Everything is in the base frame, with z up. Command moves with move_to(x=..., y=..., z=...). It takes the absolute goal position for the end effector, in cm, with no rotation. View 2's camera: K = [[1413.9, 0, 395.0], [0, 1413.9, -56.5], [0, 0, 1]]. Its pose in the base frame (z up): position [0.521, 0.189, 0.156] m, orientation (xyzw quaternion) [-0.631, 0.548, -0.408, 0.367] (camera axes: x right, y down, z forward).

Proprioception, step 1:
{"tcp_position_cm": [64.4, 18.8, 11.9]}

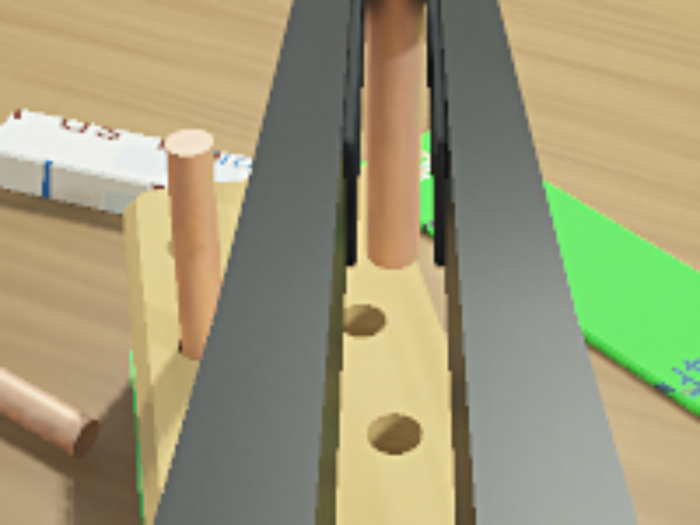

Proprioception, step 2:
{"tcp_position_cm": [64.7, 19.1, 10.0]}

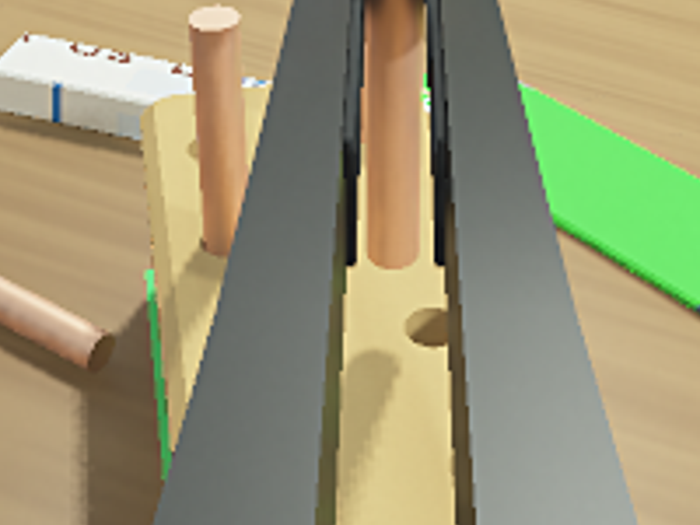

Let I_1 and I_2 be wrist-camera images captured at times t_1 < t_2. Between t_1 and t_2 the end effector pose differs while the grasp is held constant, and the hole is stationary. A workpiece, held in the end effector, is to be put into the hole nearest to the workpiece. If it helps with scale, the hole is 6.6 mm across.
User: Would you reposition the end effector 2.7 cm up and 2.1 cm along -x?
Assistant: move_to(x=62.6, y=19.1, z=12.7)
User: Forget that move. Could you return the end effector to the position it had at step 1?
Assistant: move_to(x=64.4, y=18.8, z=11.9)
